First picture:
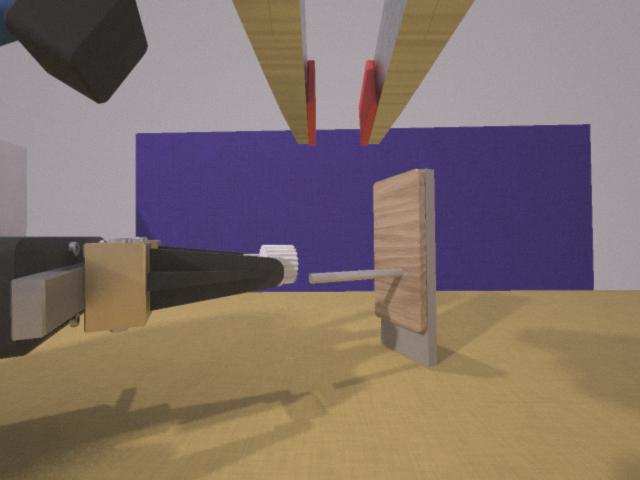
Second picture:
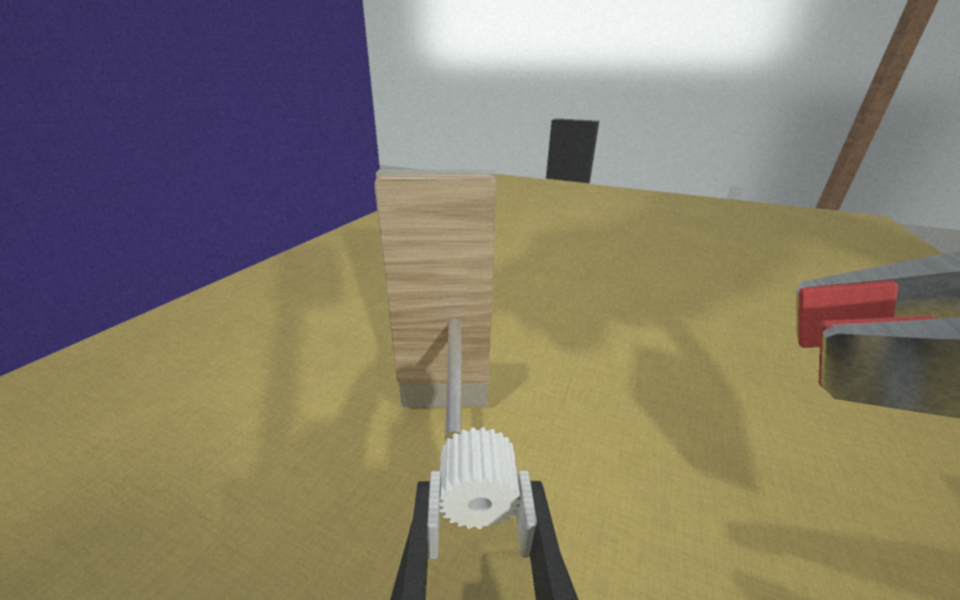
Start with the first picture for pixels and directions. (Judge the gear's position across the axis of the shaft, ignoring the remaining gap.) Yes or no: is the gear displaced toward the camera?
Yes
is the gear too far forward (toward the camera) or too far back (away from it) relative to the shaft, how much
too far forward, 8.0 mm
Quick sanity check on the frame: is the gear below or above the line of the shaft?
Above
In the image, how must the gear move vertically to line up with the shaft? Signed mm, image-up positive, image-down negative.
-8.8 mm
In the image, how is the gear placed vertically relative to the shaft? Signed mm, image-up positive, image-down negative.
+8.8 mm
